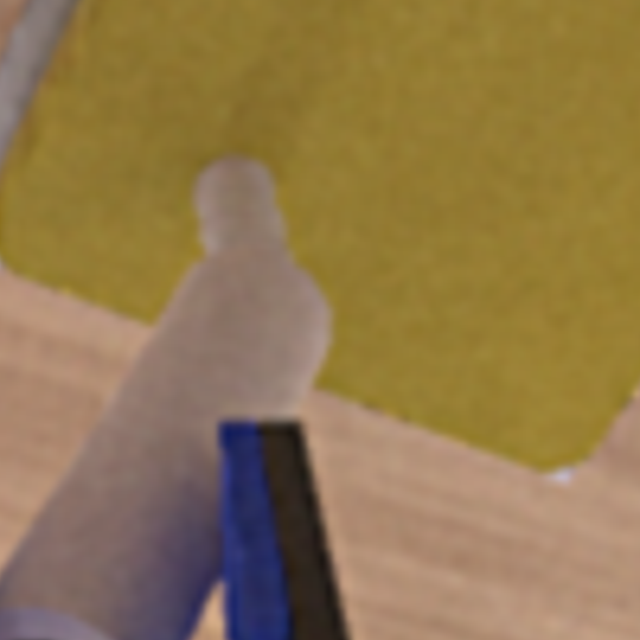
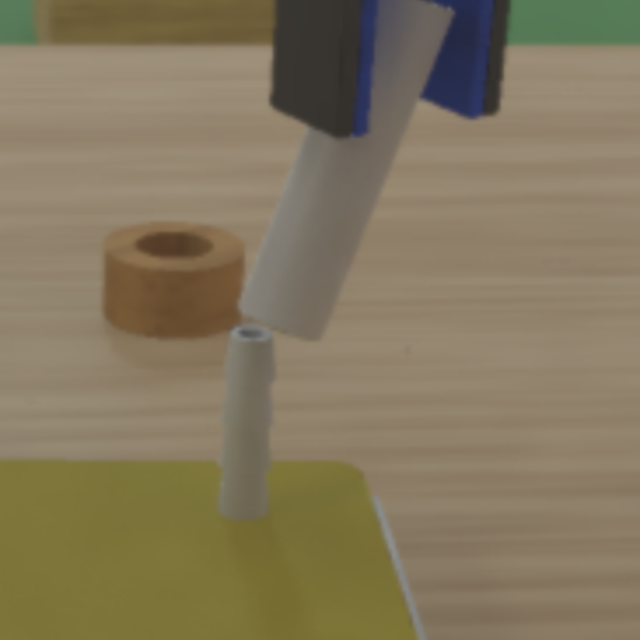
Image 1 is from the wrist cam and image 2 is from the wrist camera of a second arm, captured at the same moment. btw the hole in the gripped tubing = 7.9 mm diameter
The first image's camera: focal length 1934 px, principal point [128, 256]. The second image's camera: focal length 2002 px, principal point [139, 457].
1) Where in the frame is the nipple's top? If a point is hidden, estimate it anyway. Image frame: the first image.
[266, 347]
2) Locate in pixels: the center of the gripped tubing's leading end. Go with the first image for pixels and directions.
[254, 316]
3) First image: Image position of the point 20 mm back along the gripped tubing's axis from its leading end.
[180, 452]
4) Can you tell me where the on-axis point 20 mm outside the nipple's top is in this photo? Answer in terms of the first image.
[295, 494]
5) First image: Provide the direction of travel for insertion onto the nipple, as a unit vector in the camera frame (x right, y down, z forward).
[-0.05, -0.49, 0.87]
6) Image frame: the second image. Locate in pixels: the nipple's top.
[251, 333]
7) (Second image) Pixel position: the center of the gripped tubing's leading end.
[279, 323]
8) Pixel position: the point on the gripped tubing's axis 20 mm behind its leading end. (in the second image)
[334, 185]
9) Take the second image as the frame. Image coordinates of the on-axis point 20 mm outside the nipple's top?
[259, 194]
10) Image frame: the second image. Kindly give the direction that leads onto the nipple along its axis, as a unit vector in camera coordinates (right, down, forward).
[-0.02, 0.90, 0.44]
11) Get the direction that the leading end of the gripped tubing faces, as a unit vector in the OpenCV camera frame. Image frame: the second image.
[-0.35, 0.90, 0.27]
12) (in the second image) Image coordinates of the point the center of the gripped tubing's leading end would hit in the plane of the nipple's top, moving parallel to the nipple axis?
[278, 343]
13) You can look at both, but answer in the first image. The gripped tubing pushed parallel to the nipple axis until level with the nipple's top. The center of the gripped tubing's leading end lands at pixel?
[250, 297]
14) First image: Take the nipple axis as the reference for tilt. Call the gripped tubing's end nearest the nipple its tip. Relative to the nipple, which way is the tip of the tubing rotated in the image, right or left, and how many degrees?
Right, 20 degrees
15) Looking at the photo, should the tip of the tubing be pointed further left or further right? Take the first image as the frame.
It should be pointed further left.
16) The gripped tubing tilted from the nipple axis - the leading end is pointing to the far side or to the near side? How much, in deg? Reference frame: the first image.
6° to the far side
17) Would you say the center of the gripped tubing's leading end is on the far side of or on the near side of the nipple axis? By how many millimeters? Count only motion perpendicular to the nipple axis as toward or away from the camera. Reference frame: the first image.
5.0 mm to the near side
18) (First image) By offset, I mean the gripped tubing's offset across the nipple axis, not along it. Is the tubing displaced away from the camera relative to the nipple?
No
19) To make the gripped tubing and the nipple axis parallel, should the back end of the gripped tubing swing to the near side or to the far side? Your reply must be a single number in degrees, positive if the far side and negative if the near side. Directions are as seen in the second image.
-10
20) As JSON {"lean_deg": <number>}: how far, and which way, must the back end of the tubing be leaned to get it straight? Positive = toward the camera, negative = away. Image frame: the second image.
{"lean_deg": 10}
